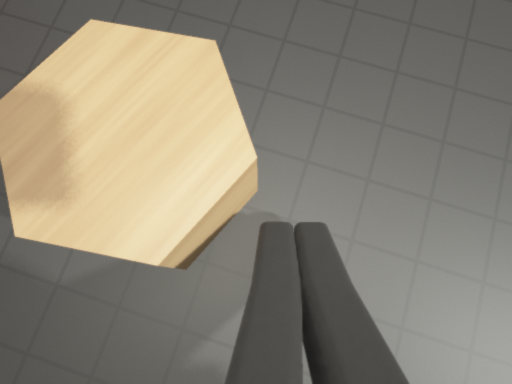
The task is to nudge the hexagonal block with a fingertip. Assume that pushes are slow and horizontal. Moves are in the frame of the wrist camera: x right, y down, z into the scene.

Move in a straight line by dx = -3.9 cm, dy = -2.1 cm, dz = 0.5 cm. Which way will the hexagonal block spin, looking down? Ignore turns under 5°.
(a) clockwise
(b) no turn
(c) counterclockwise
b

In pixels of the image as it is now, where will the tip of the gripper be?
[166, 178]
